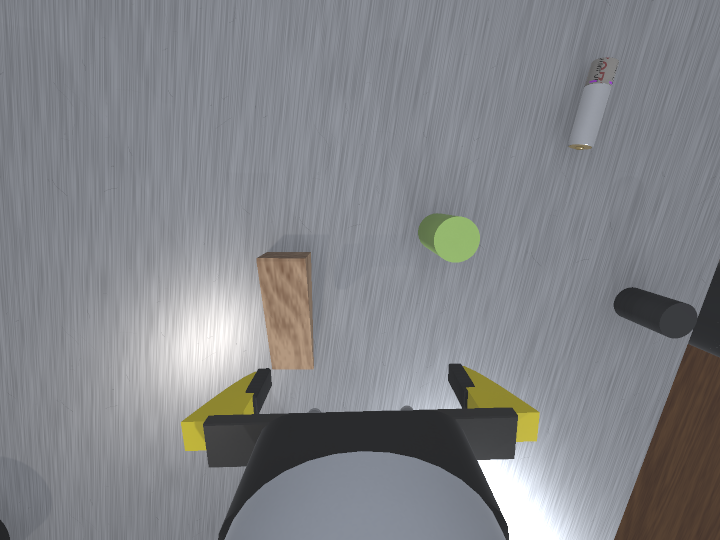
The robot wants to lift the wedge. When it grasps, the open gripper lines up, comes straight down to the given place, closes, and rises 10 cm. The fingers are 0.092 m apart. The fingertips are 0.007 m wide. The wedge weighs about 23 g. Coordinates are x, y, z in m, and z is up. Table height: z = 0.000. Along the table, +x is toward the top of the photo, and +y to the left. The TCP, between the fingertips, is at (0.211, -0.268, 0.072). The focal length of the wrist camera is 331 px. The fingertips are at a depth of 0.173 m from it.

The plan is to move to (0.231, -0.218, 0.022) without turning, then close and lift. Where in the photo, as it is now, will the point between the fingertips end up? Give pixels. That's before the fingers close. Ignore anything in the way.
(283, 307)

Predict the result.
The fingers miss it, and close on air.

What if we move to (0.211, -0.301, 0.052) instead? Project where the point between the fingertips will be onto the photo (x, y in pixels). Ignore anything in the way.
(417, 356)

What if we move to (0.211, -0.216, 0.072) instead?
(261, 375)

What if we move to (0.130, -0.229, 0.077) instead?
(289, 513)

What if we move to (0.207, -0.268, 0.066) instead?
(359, 374)
